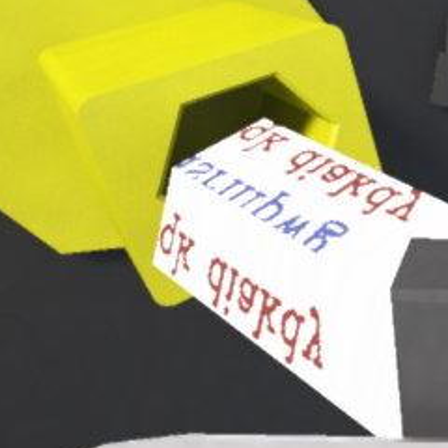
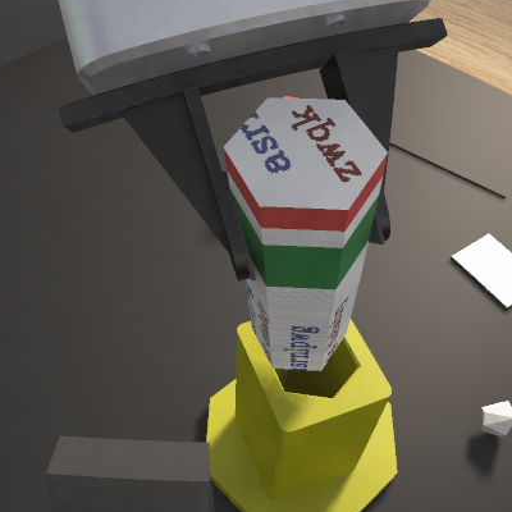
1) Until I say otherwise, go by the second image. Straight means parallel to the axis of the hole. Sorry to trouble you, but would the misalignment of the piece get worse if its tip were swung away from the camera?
Yes

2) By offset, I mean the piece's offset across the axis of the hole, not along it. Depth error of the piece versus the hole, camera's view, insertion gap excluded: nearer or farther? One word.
farther

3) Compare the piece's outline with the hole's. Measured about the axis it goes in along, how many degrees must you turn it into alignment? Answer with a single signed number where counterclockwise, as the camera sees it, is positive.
-4.1 degrees

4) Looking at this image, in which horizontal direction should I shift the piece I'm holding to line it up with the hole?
To the right.

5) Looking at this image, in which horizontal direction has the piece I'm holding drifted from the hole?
To the left.

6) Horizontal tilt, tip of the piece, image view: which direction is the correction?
Left
